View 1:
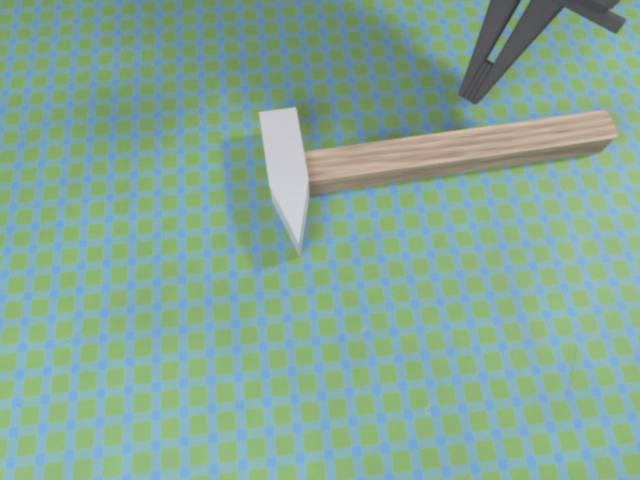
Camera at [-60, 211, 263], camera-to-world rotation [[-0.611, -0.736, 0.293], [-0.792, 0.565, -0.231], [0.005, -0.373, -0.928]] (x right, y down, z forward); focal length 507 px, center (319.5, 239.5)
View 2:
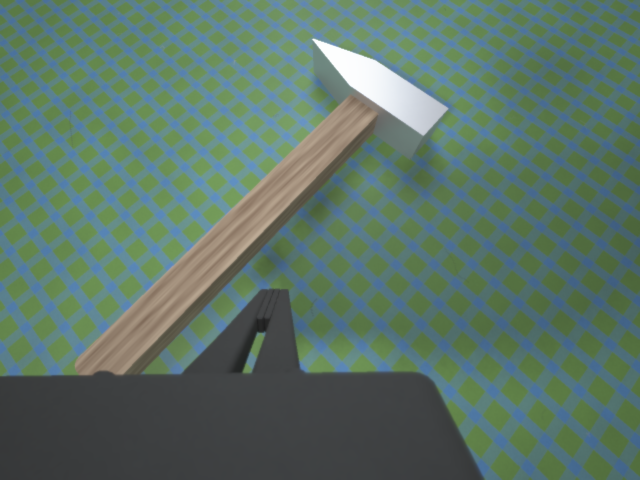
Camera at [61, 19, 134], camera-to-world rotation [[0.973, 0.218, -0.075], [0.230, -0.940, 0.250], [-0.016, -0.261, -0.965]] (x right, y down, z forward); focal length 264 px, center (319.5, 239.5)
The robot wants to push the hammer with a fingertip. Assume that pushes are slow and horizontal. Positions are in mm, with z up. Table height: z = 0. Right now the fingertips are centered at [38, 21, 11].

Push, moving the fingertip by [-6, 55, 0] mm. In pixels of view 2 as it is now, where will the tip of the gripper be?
[292, 185]

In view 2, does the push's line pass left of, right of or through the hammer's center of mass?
Left of it

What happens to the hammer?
It slides, and turns clockwise by about 10° (seen from above).

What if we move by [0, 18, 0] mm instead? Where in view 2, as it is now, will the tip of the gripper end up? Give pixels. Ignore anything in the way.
[285, 257]

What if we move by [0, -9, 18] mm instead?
[260, 315]

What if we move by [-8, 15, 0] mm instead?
[268, 258]

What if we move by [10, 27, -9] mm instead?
[312, 248]

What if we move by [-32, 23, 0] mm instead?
[225, 233]
